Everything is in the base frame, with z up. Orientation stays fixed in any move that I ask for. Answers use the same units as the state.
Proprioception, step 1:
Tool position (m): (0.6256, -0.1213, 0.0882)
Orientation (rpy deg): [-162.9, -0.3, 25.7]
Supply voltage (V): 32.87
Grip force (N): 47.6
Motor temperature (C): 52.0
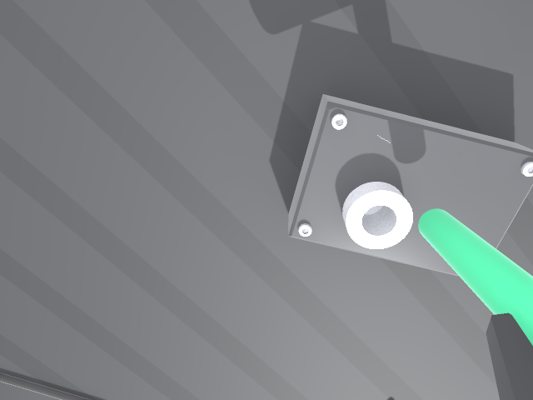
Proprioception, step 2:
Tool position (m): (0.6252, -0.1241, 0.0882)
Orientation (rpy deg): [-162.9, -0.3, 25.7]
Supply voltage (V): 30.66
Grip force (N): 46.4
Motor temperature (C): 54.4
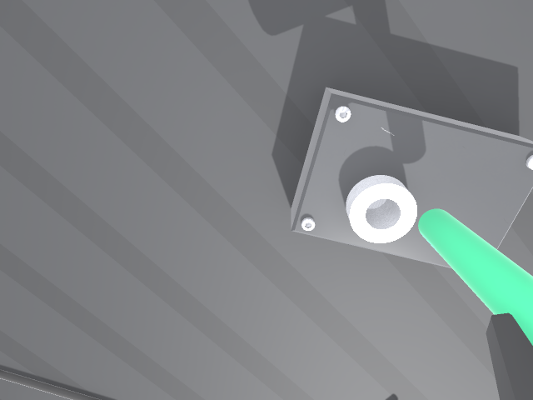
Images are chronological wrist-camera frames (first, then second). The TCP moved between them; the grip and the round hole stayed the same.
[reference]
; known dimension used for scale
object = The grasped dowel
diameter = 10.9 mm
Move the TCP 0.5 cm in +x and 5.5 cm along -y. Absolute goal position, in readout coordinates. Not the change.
(0.6302, -0.1791, 0.0882)
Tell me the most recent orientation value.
[-162.9, -0.3, 25.7]
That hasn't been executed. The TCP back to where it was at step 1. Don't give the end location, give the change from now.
(0.0004, 0.0028, 0.0000)
